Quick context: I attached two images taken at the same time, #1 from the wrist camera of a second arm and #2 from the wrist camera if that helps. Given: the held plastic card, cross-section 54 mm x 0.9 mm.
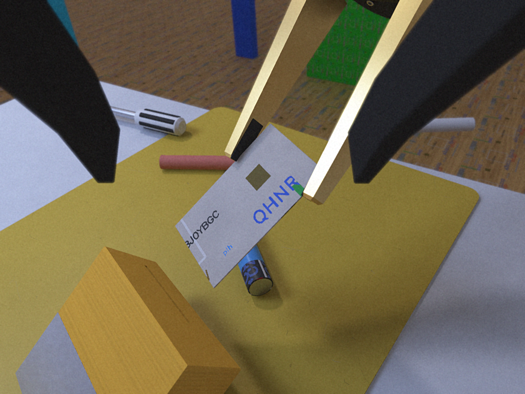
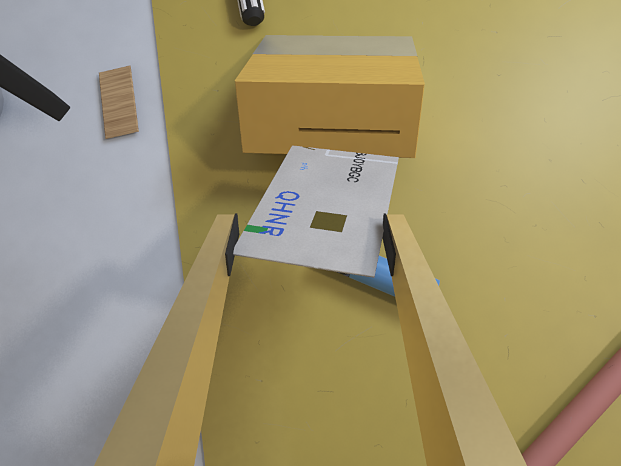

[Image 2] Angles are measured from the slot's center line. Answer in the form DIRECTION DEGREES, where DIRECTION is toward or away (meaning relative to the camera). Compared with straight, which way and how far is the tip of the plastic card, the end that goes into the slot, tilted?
toward 3

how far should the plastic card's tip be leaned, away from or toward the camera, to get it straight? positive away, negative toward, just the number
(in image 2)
+3°

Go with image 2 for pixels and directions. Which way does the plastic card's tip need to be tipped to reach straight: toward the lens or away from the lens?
Away from the lens, by 3°.

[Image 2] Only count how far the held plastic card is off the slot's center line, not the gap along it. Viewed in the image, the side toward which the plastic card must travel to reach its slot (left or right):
Right

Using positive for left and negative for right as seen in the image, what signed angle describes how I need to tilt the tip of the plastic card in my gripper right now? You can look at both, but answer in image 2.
8°

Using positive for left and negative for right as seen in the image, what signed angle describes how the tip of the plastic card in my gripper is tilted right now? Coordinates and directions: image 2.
-8°

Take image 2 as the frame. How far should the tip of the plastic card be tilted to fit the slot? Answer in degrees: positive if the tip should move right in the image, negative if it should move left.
-8°
